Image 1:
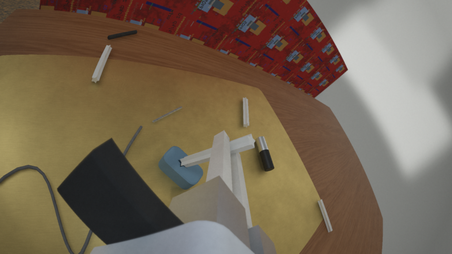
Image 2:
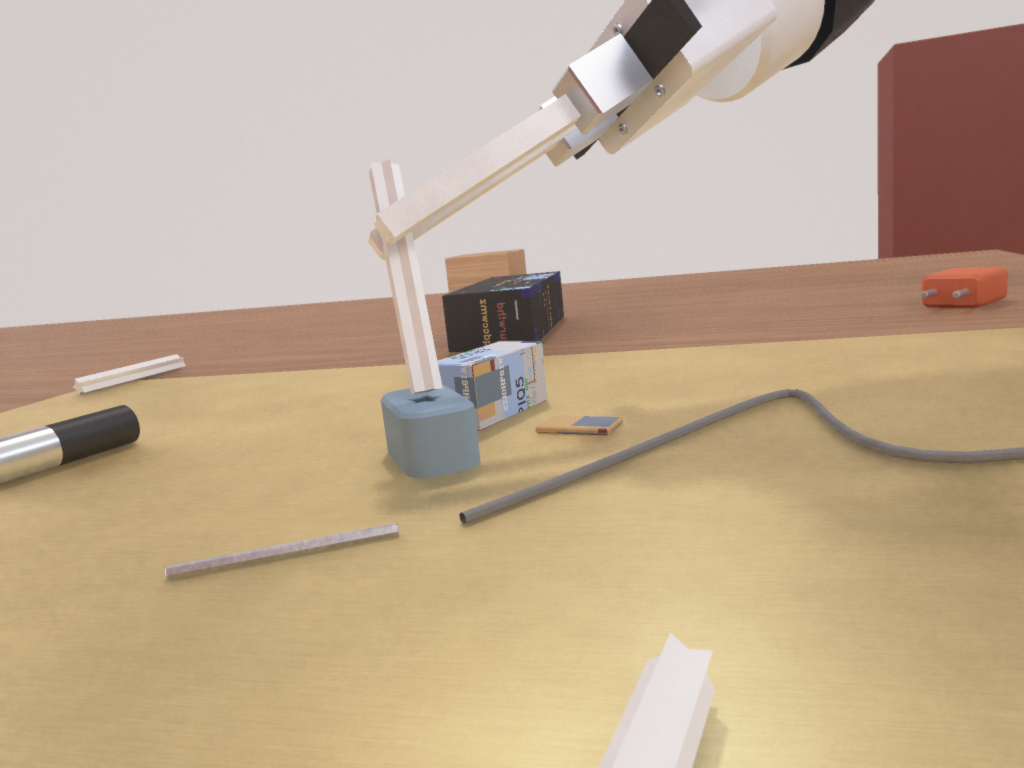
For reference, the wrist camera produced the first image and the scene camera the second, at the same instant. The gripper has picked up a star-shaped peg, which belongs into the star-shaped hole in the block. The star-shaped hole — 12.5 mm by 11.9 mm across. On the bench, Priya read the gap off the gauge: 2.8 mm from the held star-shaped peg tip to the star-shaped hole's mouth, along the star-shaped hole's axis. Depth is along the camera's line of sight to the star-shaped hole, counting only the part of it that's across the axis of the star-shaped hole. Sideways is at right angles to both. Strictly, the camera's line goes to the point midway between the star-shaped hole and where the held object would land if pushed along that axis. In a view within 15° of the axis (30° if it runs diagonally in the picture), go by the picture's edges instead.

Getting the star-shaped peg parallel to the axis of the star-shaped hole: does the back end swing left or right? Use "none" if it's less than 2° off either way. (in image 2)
Right

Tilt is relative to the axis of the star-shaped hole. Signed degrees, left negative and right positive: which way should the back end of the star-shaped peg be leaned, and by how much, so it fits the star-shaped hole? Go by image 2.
+4°

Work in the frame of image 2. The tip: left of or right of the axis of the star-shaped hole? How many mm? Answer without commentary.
Right, 1 mm

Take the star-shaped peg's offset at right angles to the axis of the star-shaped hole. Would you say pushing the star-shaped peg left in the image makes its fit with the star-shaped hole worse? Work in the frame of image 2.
No

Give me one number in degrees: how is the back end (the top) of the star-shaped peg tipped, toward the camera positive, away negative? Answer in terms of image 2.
-16°
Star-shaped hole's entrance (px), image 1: (183, 162)
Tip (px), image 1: (183, 162)
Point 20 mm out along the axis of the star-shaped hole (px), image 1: (191, 155)
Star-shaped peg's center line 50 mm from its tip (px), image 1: (217, 151)
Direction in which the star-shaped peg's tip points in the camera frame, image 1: [-0.76, 0.32, 0.56]
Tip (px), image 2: (426, 391)
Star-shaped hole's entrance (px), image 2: (424, 399)
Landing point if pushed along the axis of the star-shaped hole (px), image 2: (427, 398)
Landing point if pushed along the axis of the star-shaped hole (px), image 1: (182, 163)
